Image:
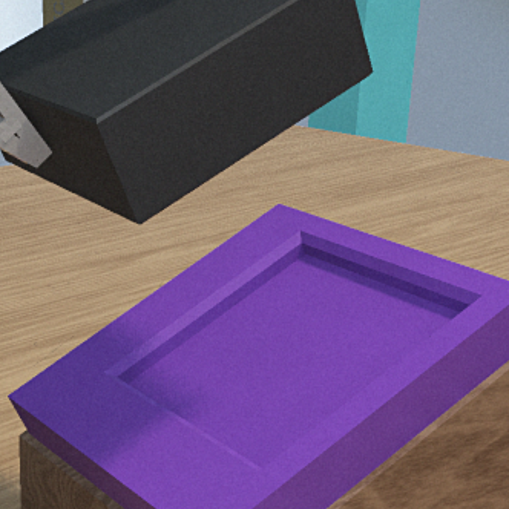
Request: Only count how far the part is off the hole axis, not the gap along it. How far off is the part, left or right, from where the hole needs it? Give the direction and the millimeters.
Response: 3.6 mm left
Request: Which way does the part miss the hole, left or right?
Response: left
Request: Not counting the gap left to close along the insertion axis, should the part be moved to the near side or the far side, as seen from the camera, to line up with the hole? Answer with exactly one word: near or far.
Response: near
